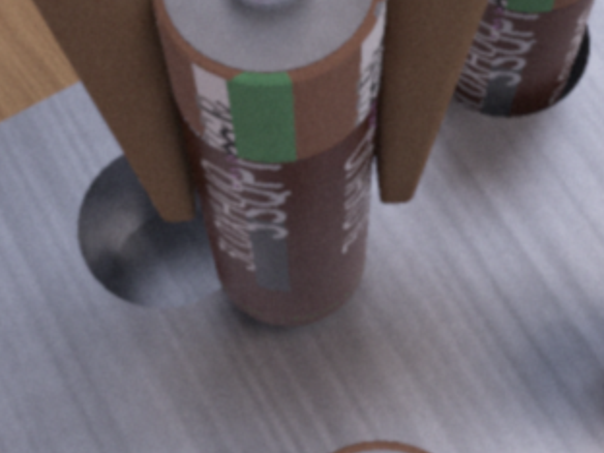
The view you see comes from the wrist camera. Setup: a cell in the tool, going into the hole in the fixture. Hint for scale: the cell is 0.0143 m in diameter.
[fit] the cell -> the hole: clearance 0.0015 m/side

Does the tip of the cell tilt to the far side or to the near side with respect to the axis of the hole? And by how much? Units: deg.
1° to the near side
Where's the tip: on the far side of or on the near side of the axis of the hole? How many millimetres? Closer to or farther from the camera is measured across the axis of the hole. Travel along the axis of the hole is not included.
7 mm to the near side
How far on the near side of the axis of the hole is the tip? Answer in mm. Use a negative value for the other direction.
7
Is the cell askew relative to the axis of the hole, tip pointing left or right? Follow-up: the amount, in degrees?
1° left
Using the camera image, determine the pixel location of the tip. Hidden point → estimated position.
[290, 254]
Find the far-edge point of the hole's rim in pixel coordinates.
[148, 144]
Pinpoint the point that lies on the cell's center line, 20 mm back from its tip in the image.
[283, 171]
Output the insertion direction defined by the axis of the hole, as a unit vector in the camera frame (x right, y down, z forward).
[0.06, 0.38, 0.92]
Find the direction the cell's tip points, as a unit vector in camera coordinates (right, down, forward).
[0.05, 0.40, 0.92]
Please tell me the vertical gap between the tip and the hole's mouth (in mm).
2
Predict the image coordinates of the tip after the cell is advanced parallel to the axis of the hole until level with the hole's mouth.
[290, 260]
